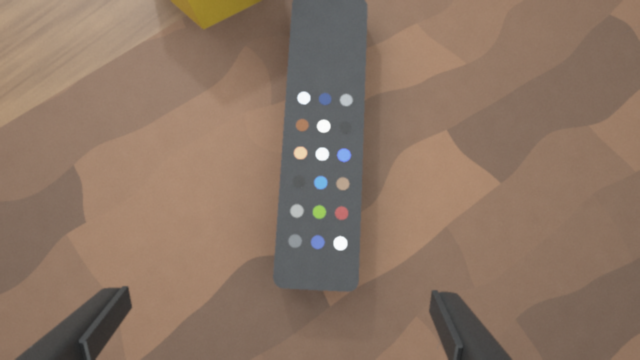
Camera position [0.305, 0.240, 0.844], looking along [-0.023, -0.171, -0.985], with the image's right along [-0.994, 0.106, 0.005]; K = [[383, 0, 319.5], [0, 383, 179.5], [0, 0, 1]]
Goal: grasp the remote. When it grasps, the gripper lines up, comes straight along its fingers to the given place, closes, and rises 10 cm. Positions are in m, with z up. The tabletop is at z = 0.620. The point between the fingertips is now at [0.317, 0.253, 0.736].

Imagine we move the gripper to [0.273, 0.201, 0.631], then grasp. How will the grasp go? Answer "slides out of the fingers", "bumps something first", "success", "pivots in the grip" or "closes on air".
bumps something first

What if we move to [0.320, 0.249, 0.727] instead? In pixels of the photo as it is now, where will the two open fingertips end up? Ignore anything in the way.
[133, 282] and [408, 286]

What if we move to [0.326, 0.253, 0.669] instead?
[182, 279] and [365, 281]

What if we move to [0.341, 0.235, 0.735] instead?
[42, 238] and [333, 242]

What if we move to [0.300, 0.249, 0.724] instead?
[203, 272] and [470, 276]

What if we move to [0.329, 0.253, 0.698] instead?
[147, 286] and [368, 289]
